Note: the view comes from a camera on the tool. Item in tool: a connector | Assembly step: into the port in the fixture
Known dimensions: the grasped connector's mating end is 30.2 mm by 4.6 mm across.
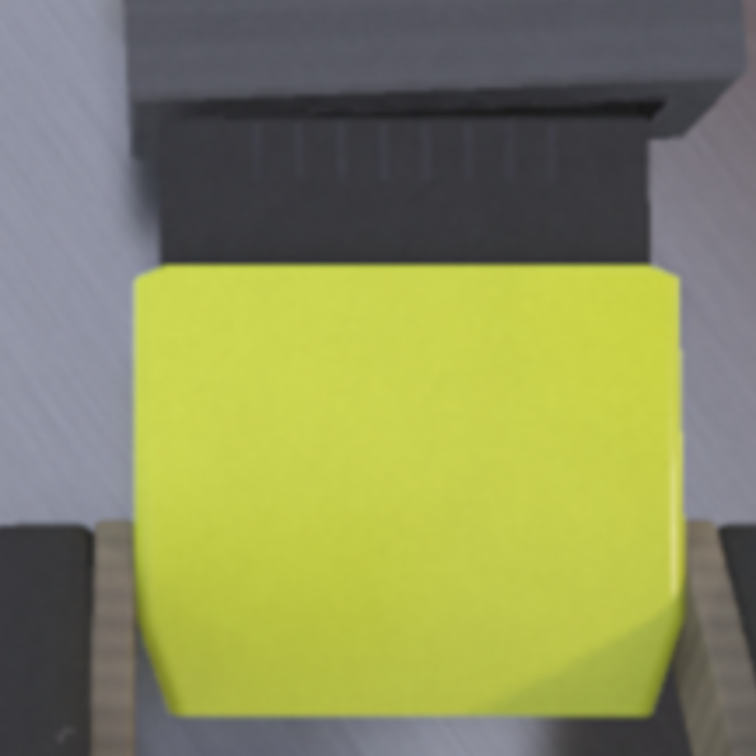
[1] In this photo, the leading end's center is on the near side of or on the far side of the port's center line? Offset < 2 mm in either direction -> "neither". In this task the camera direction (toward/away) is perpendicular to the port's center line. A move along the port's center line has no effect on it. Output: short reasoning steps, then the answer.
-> Leading end at (399, 127), port at (422, 121)
Gap along the axis ≈ 1.8 mm
Pushed straight in, it lands at (397, 99)
Its miss has a component of 23.4 px to the near side
Scale that way ≈ 4.94 px/mm
Offset = 23.4 / 4.94 = 4.7 mm
Answer: Near side
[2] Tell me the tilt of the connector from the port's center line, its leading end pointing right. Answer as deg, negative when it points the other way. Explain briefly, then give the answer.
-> Leading end at (399, 127)
30 mm back along its center line: (403, 604)
If it were straight, that would be at (426, 603)
The difference has a component of 22.5 px left
At about 16.42 px/mm, that's 22.5 / 16.42 = 1.4 mm
Its back end leans asin(1.4 / 30) = 3° that way, so its leading end points right
Answer: 3
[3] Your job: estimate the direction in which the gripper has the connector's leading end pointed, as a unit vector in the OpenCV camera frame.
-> [0.00, -1.00, 0.07]
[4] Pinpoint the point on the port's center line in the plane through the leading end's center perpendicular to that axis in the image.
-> (424, 147)
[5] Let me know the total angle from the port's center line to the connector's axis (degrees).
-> 3°
